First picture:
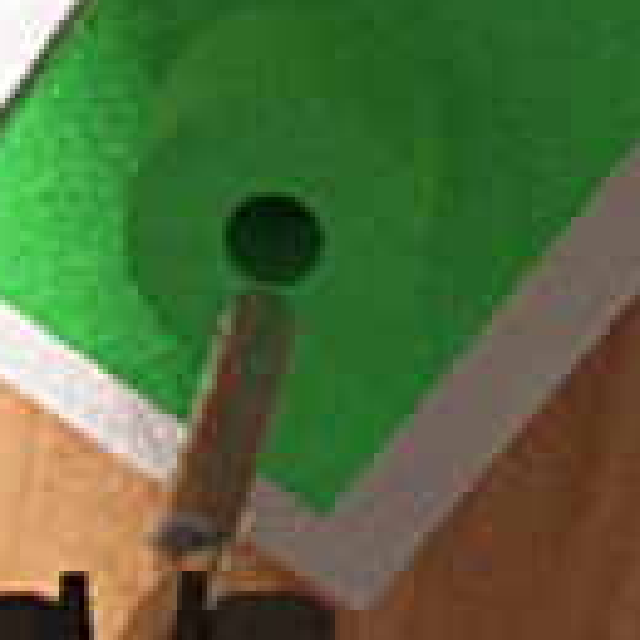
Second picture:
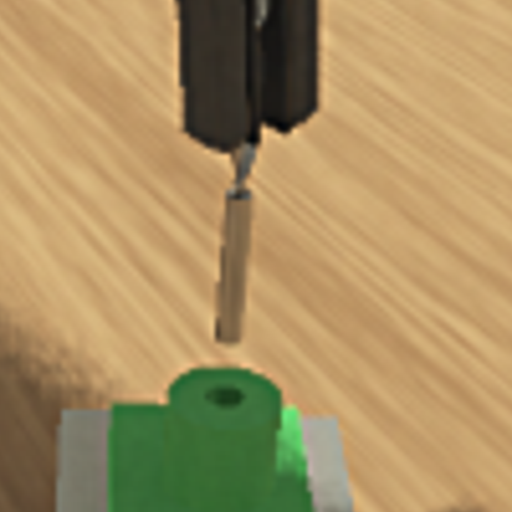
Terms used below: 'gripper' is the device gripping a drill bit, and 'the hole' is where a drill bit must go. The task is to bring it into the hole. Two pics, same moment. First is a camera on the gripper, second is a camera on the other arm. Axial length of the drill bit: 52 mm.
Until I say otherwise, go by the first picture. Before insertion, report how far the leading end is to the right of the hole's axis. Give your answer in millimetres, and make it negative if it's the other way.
0

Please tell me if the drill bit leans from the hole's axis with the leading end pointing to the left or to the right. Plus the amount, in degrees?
2 deg right

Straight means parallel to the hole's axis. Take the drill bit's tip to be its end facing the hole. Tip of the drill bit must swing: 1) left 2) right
1

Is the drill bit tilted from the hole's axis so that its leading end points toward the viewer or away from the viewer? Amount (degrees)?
6 deg toward

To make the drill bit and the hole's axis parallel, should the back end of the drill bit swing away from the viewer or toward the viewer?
toward
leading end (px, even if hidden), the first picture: [261, 316]
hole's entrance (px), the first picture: [273, 239]
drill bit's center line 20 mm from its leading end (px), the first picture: [200, 516]
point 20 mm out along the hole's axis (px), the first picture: [235, 394]
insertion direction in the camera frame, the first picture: [0.05, -0.50, 0.86]
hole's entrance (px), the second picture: [225, 396]
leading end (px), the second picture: [228, 340]
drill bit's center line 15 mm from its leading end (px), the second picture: [235, 246]
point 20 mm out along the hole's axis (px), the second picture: [236, 281]
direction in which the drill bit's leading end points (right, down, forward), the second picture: [0.01, 0.86, 0.51]
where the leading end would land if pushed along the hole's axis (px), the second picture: [222, 396]
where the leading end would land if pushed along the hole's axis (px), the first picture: [279, 242]
